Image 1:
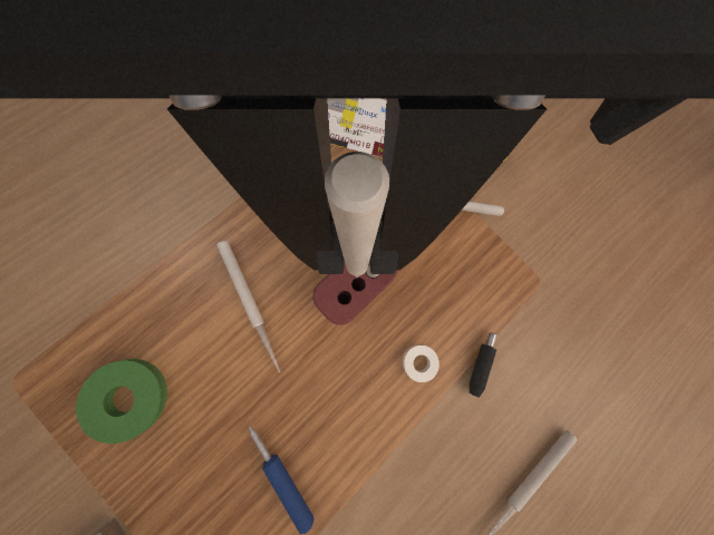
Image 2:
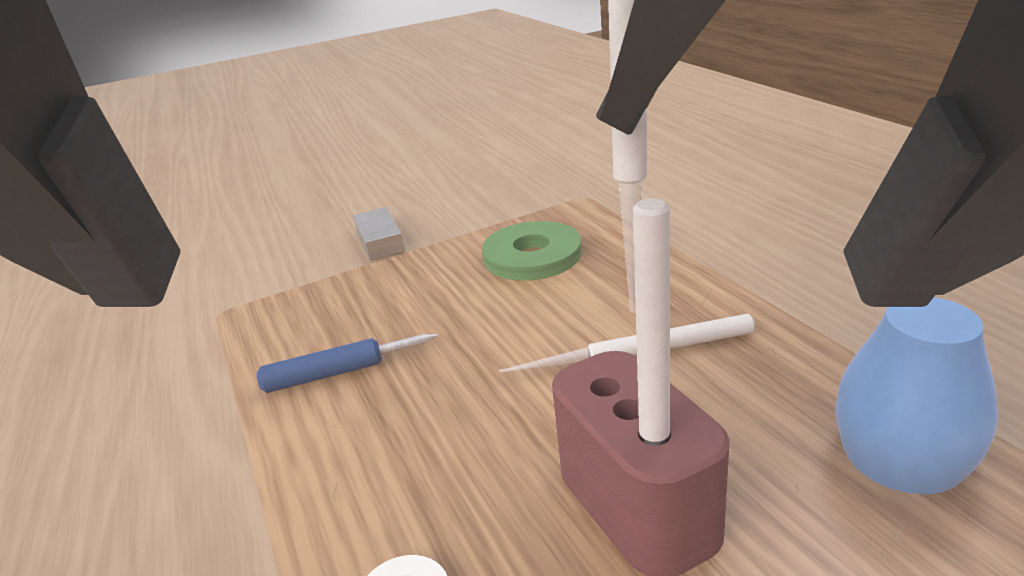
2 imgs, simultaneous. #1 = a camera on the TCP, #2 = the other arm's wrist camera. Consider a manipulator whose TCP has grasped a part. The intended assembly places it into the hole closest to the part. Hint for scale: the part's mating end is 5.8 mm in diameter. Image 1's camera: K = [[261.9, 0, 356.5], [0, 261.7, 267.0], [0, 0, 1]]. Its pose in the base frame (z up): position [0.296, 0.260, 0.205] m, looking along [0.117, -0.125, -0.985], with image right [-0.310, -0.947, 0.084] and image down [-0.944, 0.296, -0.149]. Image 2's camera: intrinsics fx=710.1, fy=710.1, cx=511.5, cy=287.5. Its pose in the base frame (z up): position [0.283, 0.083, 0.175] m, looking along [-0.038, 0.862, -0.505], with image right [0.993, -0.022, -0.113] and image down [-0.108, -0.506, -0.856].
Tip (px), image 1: (357, 276)
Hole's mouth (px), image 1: (358, 284)
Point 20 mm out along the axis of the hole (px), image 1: (361, 281)
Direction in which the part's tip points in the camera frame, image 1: [0.00, 0.15, 0.99]
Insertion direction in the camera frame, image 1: [-0.08, 0.15, 0.99]
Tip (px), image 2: (632, 311)
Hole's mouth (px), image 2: (628, 409)
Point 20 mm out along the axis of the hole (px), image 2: (626, 353)
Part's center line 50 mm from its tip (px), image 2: (629, 126)
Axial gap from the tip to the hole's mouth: 31.2 mm
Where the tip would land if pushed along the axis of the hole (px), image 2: (635, 401)
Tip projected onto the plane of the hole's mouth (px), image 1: (352, 282)
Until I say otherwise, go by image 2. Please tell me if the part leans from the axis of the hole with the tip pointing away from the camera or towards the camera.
Towards
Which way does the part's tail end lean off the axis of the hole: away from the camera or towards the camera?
Away
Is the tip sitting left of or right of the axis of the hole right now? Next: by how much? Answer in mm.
Right, 2.0 mm
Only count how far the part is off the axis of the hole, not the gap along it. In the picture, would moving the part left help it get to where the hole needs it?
Yes
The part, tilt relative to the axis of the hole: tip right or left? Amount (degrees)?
Left, 1°
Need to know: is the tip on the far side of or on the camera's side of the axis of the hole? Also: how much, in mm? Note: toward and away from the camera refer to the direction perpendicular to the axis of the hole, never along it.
Far side, 3.4 mm
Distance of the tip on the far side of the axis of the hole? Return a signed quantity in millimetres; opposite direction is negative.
3.4
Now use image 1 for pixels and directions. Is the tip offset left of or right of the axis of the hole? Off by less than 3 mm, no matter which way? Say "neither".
Left
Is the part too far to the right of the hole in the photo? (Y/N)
N
